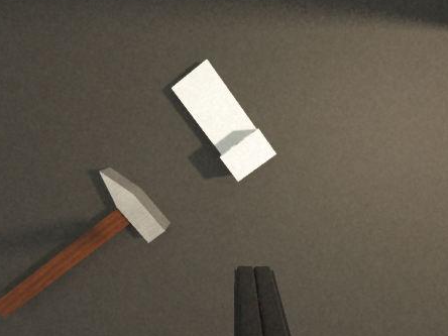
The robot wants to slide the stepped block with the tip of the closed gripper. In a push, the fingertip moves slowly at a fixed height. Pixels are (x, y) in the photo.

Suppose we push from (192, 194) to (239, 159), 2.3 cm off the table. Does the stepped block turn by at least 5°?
Yes.
